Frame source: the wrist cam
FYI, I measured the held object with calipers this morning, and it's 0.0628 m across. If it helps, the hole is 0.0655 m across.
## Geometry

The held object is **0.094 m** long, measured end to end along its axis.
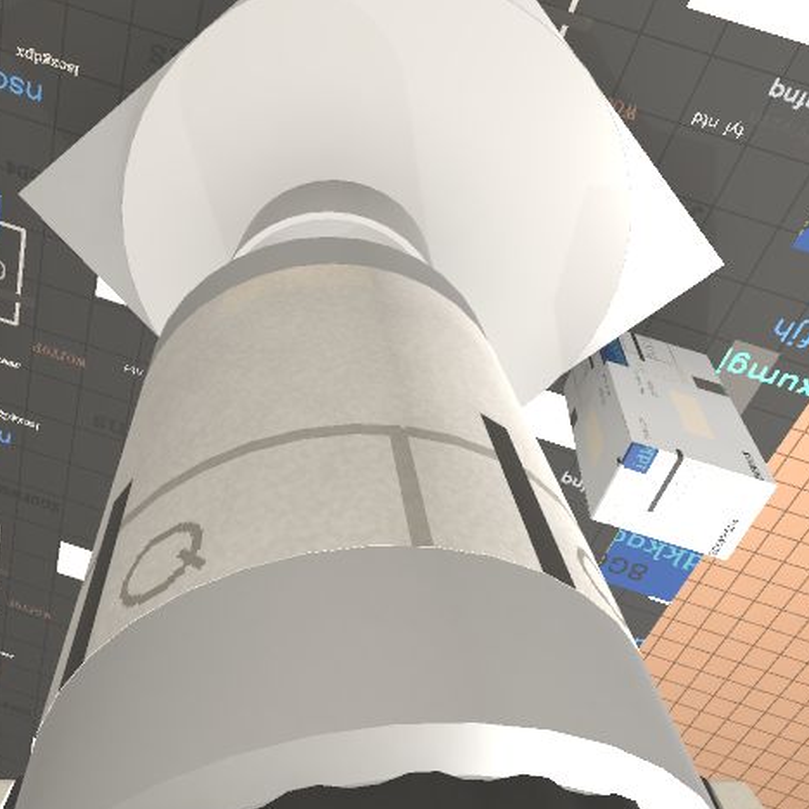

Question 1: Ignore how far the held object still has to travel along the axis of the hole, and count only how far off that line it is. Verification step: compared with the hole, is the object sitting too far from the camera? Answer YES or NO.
NO
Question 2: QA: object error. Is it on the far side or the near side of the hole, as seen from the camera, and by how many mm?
Near side, 25 mm
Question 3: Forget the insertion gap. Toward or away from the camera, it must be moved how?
Away from the camera
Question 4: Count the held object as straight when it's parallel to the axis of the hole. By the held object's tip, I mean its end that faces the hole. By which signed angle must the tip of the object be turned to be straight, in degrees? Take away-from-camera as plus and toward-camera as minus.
+5°
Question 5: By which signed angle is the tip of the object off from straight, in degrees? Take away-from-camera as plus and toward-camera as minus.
-5°
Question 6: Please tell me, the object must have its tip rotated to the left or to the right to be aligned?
To the right.
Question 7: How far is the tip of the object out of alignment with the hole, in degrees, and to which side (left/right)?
6 degrees, left
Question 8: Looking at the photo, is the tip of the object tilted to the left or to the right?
To the left.
